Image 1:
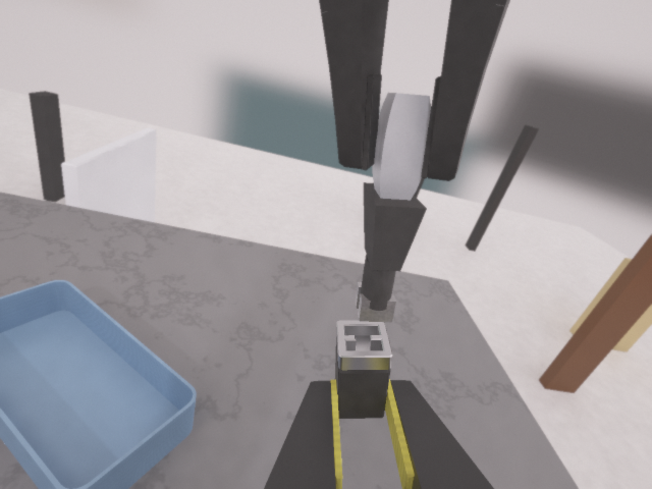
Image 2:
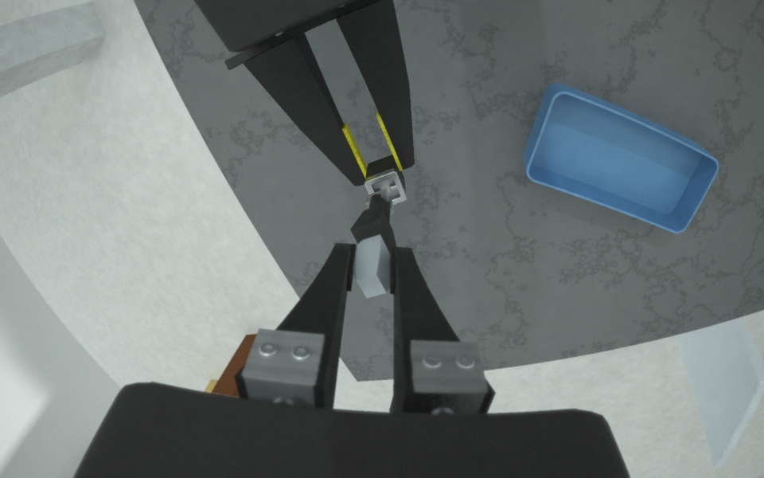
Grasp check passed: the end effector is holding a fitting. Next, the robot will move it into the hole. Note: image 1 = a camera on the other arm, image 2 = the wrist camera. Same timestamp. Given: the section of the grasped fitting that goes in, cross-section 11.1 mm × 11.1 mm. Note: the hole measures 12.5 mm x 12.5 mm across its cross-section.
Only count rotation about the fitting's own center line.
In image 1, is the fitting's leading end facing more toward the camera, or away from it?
away

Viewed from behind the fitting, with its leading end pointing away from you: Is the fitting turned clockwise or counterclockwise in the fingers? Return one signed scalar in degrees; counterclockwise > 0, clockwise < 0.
27

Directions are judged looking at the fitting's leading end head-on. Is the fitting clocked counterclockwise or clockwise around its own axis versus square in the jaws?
clockwise

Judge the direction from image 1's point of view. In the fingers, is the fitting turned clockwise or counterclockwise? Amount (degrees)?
counterclockwise, 27°

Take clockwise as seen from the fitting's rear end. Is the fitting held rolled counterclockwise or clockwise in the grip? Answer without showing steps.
counterclockwise
